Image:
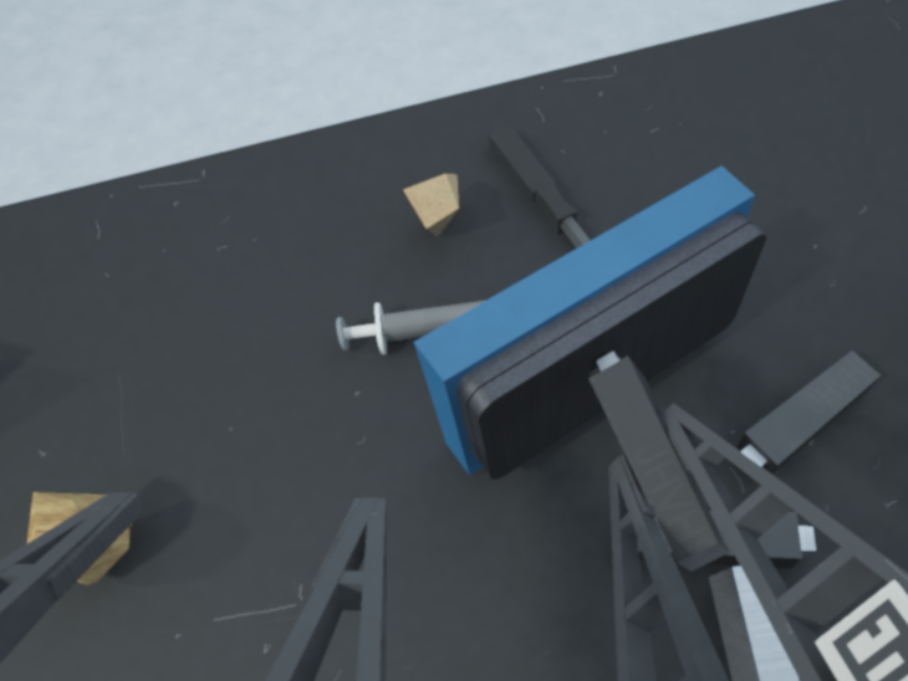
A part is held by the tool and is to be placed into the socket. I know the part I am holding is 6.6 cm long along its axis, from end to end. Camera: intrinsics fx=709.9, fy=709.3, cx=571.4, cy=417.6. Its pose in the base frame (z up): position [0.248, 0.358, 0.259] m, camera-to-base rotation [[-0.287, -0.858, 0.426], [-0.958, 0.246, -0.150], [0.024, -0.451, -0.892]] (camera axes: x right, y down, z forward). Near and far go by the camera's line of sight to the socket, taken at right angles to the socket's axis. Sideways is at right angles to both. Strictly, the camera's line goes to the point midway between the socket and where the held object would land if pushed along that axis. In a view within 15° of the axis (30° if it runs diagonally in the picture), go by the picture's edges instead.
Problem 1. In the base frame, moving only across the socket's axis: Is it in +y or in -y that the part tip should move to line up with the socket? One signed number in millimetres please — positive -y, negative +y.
1.9
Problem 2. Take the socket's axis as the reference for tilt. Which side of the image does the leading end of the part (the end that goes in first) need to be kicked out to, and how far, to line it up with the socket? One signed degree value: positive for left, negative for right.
14°
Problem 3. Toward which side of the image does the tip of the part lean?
Right
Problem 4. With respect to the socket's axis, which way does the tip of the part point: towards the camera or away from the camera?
away
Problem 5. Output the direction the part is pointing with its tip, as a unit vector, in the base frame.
[1.00, 0.06, -0.06]
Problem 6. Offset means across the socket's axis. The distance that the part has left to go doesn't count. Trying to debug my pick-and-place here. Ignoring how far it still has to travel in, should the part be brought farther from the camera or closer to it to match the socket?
Farther
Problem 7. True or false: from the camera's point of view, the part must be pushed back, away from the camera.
True
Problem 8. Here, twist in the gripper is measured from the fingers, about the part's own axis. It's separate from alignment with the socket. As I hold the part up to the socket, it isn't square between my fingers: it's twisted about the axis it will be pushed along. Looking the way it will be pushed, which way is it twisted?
Clockwise
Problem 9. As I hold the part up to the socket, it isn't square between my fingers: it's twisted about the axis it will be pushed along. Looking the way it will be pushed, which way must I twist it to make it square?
Counterclockwise
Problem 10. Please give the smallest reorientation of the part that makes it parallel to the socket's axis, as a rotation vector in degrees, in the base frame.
[1, -3, 16]
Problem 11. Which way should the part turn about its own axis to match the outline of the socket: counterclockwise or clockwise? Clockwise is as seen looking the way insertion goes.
clockwise
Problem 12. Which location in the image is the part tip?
(609, 361)
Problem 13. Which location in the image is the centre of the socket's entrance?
(598, 362)
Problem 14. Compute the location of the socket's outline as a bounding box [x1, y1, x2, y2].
[590, 350, 606, 374]
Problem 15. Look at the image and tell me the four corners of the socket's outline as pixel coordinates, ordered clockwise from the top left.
(591, 360), (606, 350), (605, 365), (590, 374)
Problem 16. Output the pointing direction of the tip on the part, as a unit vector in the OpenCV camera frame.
[-0.35, -0.81, 0.47]
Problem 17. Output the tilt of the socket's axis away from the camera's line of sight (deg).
68
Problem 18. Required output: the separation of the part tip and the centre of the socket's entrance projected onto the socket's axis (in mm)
7.0
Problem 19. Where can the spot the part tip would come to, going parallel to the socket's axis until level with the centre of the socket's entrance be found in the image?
(595, 345)
